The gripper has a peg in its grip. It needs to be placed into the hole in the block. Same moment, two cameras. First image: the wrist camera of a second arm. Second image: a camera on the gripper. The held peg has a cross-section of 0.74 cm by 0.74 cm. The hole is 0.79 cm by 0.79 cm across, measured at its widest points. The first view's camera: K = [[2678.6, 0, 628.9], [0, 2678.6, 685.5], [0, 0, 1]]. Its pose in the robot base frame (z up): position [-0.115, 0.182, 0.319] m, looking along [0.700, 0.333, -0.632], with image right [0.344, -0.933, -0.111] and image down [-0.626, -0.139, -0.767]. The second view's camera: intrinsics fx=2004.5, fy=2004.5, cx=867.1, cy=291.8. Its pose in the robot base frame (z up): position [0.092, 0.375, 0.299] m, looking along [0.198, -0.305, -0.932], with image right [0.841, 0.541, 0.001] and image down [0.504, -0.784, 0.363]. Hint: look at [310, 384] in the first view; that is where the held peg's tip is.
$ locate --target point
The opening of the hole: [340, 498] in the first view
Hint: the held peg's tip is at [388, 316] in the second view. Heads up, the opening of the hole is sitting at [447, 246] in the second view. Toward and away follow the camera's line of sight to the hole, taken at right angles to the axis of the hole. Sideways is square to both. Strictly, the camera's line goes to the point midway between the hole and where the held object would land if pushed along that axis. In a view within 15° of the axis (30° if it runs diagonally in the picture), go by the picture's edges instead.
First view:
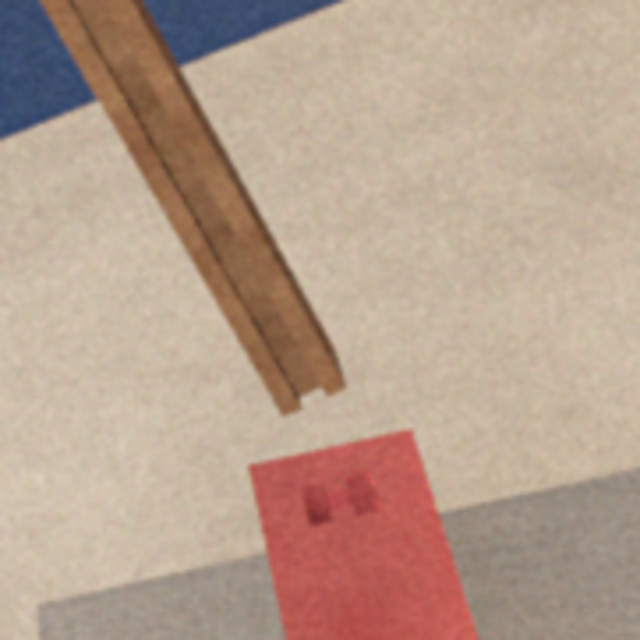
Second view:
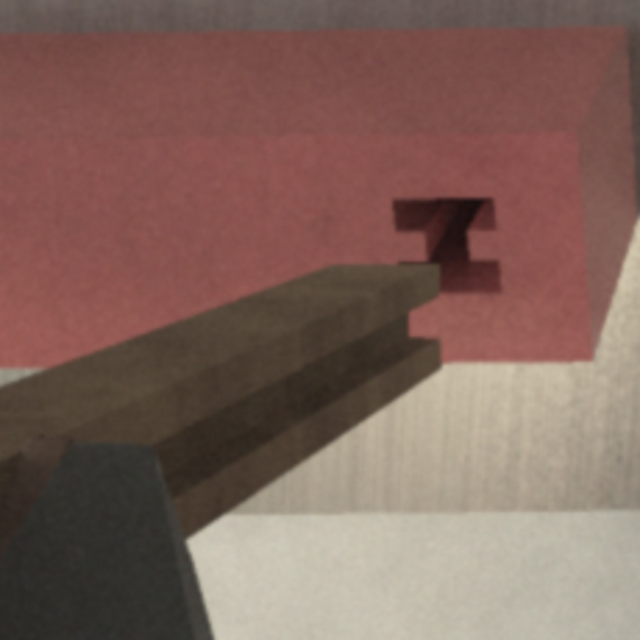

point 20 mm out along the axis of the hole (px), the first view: [306, 344]
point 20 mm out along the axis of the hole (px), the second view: [390, 346]
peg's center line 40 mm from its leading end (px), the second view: [182, 420]
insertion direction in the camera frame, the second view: [0.00, -0.36, 0.93]
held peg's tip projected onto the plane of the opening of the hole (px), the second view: [433, 240]
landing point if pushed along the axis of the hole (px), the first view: [337, 505]
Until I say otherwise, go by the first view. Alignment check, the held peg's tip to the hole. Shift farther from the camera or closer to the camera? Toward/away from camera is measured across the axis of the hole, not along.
farther
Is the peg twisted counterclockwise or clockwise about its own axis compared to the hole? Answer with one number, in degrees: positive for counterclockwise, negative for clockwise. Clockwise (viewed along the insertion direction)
-1
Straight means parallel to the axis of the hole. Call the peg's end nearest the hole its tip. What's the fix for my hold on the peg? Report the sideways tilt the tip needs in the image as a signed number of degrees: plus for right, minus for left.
-14°
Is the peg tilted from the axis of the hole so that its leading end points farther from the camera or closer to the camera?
farther
